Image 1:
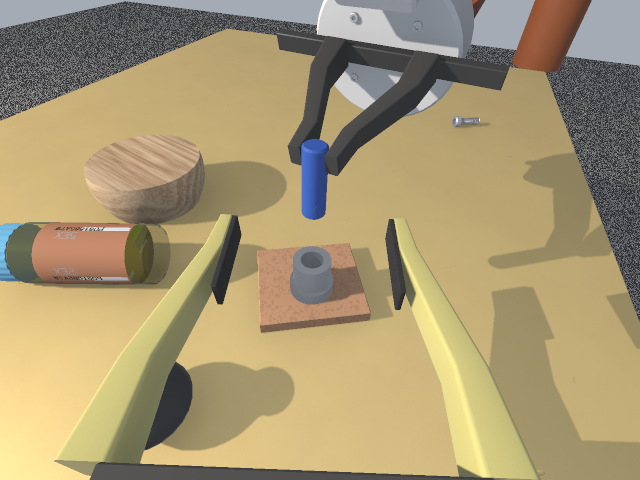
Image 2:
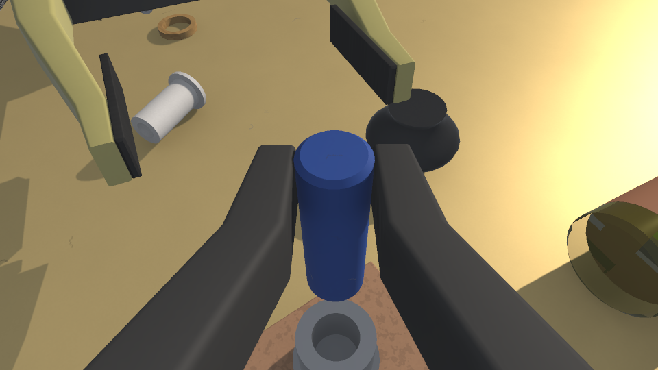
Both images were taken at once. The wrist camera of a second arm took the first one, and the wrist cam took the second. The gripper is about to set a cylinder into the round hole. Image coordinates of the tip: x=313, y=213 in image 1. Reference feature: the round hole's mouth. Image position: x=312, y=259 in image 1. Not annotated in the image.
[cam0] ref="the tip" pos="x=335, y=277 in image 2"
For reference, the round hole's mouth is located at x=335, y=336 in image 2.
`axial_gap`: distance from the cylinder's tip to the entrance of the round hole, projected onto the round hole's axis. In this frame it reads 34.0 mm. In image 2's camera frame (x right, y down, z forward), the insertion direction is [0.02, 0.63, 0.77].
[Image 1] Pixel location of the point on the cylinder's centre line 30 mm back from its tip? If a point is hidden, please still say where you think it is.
x=314, y=161

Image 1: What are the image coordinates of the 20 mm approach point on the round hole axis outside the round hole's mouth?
x=313, y=233

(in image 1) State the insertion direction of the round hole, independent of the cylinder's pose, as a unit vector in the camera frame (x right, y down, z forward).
[-0.04, 0.73, 0.68]

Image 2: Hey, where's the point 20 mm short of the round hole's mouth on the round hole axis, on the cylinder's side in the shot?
x=335, y=305

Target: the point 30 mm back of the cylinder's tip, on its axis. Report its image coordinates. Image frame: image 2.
x=334, y=188

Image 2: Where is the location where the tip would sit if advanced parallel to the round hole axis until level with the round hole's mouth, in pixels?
x=335, y=336

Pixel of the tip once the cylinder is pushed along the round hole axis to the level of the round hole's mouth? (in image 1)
x=312, y=259

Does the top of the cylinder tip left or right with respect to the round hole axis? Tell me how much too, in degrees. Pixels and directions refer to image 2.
0.0°

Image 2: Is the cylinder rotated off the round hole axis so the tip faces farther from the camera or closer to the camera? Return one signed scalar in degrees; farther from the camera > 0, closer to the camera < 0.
-0.3
